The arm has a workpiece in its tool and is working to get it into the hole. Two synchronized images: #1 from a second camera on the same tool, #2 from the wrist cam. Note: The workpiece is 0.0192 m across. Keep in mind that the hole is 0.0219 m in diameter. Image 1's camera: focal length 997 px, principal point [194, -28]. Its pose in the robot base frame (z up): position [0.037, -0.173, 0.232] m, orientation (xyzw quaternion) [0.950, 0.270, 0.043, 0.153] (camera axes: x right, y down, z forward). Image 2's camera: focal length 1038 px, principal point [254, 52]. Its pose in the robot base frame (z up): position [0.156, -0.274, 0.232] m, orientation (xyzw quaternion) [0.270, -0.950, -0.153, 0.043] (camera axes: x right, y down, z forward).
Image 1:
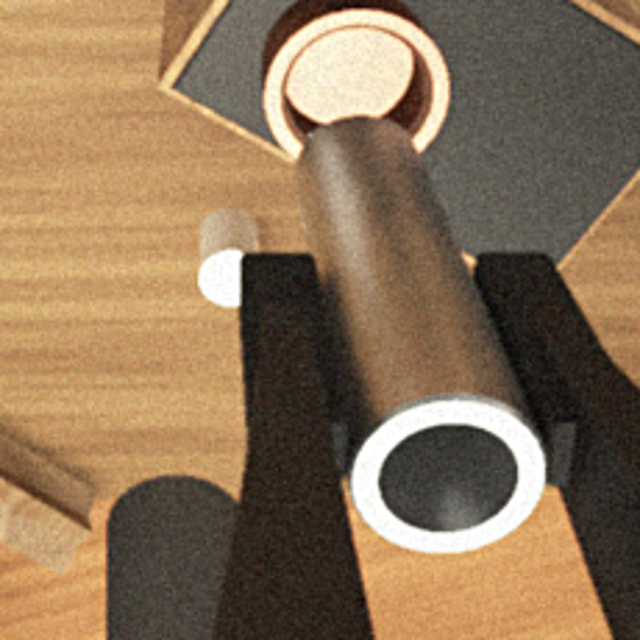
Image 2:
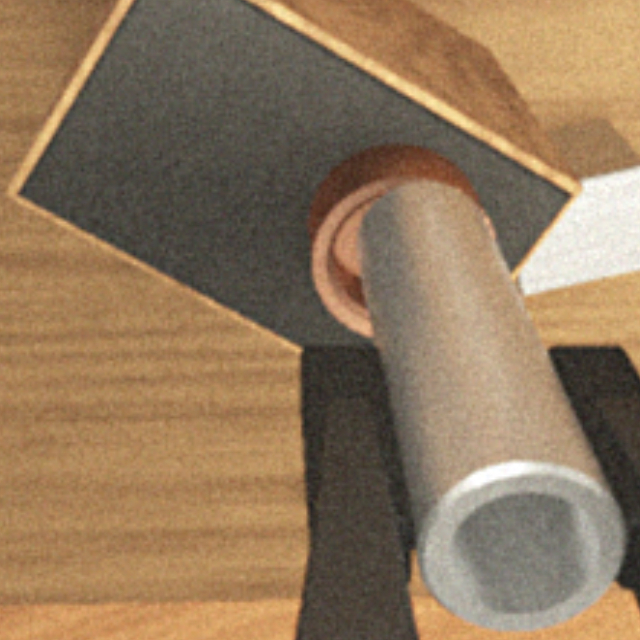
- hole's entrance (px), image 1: [356, 96]
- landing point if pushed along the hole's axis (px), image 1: [348, 142]
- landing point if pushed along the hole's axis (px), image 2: [412, 213]
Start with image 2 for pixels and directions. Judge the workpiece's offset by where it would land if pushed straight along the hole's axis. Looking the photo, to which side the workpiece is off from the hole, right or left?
Right
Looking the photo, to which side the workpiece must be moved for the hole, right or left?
Left
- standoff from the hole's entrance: 9.2 mm
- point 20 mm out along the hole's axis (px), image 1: [379, 158]
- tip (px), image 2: [421, 243]
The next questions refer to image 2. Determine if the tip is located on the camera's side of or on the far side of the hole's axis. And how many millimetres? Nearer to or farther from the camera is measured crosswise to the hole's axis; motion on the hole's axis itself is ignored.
7.5 mm to the camera's side
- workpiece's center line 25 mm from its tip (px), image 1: [386, 271]
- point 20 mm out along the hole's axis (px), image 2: [424, 335]
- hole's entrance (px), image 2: [404, 261]
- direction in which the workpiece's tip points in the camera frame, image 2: [-0.01, -0.31, 0.95]
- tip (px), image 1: [357, 171]
